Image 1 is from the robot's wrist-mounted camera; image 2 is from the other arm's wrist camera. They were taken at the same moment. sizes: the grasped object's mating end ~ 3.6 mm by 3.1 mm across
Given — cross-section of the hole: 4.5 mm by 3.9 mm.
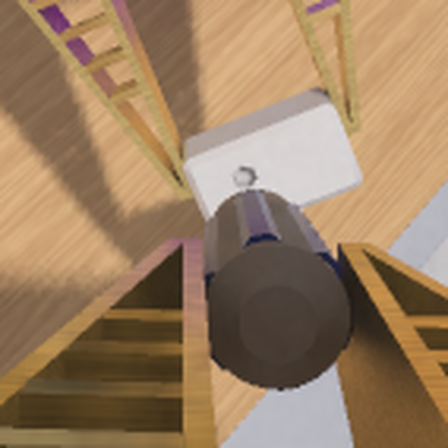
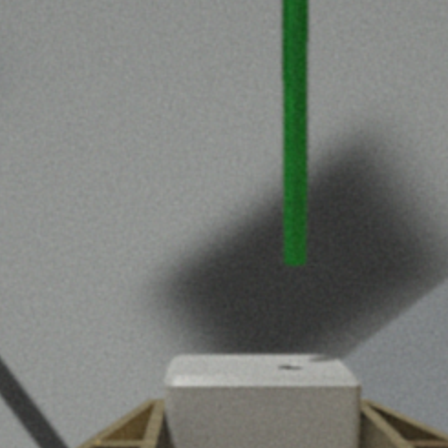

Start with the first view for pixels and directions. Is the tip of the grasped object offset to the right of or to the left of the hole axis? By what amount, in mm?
Left, 0.3 mm

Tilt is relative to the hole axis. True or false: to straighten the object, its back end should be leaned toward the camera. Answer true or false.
false

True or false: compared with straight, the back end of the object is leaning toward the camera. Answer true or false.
true

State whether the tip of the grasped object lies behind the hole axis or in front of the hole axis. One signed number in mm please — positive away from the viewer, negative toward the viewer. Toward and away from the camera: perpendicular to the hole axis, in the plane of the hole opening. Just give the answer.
-1.2

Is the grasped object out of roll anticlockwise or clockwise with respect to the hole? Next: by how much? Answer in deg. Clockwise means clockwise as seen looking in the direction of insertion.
Hard to tell from this view: somewhere between 32° clockwise and 8° anticlockwise. I'd look again from closer, or from another side.
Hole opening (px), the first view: [244, 178]
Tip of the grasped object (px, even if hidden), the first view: [247, 202]
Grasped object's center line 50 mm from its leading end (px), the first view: [258, 245]
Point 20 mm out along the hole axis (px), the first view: [251, 214]
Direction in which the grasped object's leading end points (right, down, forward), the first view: [0.06, -0.04, 1.00]
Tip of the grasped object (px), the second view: [295, 263]
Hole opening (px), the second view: [291, 366]
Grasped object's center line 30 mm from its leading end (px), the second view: [295, 52]
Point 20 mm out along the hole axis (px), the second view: [294, 242]
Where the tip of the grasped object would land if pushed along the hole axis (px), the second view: [292, 368]
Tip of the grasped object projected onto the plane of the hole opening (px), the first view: [242, 172]
